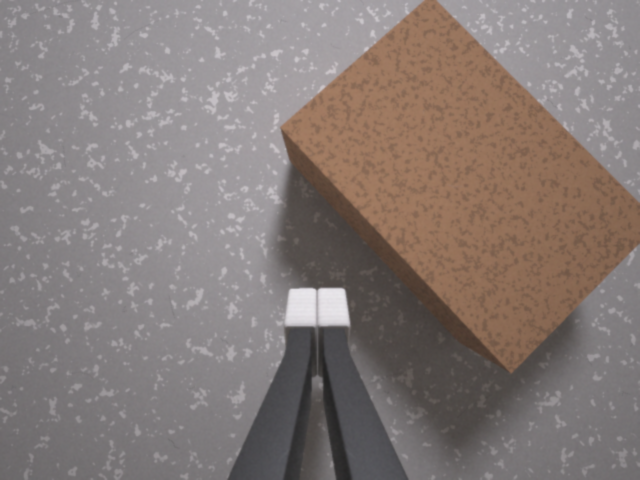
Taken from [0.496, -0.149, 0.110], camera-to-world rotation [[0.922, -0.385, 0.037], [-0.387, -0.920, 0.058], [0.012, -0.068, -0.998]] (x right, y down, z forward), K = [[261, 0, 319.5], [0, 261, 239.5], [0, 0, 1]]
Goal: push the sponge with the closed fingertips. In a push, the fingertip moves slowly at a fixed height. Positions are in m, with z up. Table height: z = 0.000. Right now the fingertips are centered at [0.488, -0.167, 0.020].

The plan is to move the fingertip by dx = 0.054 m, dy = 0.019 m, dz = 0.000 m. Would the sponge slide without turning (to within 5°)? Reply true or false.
true

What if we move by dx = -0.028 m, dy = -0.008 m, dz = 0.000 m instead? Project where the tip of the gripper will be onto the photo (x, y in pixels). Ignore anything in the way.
[248, 371]

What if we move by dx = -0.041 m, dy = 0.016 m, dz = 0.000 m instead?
[188, 319]
